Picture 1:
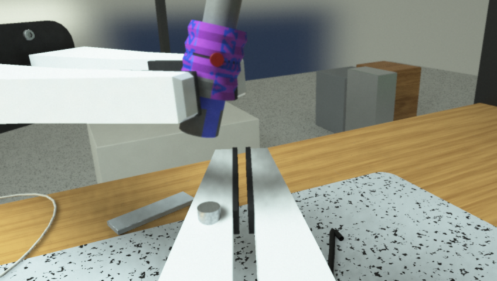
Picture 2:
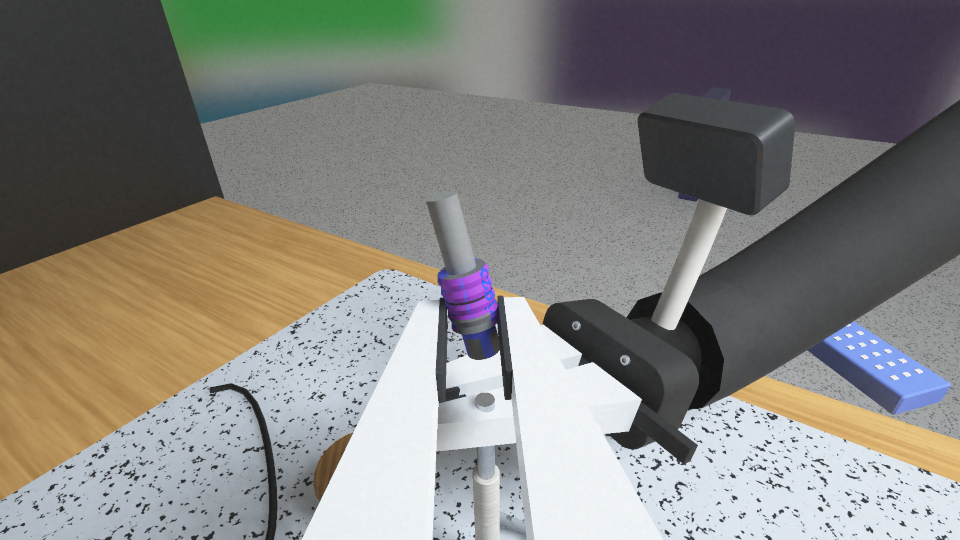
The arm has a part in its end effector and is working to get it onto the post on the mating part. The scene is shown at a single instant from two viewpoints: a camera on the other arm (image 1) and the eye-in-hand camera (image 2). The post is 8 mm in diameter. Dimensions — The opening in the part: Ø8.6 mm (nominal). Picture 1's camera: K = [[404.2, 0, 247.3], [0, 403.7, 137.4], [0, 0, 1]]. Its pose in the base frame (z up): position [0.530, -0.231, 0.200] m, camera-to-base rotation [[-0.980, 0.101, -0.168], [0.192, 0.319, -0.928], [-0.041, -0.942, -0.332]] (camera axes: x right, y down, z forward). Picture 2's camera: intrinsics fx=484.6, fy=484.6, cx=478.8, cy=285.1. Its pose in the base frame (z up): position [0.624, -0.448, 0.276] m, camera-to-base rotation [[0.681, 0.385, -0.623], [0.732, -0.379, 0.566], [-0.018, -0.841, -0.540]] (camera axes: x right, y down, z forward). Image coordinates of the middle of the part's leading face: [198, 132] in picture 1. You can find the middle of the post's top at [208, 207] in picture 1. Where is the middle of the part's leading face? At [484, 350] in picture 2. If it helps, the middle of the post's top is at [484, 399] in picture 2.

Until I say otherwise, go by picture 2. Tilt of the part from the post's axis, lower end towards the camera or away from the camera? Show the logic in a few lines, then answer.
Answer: If it were straight, the part would be seen about 50° from end-on
It's seen about 60° from end-on
Its top leans 60 - 50 = 10° away from the camera, so its lower end points towards the camera
Final answer: Towards
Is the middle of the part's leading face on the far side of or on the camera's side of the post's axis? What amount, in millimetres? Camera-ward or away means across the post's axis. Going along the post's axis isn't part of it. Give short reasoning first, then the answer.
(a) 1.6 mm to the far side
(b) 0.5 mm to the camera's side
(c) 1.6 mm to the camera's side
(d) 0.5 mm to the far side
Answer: Picture 2: lower end at [484, 350], post at [484, 399]
Picture 1: lower end at [198, 132], post at [208, 207]
Let g be the gap along the axis, d the offset away from picture 2's camera, and s the offset to the right in picture 2
s ≈ 0.1 mm
In picture 2 it looks 17.5 mm out along the axis: 0.7 g + 0.72 d = 17.5
In picture 1 it looks 23.9 mm out along the axis: 0.88 g - 0.3 d - 0.37 s = 23.9
Solving: g = 26.7 mm, d = -1.6 mm
Final answer: c
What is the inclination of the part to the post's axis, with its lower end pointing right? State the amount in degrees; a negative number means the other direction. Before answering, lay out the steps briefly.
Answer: Lower end at [484, 350]
50 mm back along its center line: [448, 223]
If it were straight, that would be at [482, 228]
The difference has a component of 34.4 px left
At about 3.11 px/mm, that's 34.4 / 3.11 = 11.1 mm
Its top leans asin(11.1 / 50) = 13° that way, so its lower end points right
Final answer: +13
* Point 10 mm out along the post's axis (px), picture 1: [206, 180]
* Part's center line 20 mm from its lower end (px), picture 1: [210, 70]
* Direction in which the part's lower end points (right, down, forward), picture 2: [0.24, 0.89, 0.38]
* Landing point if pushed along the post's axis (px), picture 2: [485, 402]
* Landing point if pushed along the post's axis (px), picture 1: [205, 206]
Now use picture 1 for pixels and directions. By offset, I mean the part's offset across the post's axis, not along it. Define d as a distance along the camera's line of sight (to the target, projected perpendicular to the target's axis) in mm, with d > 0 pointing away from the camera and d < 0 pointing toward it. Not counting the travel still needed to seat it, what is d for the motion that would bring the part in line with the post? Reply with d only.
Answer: -0.9
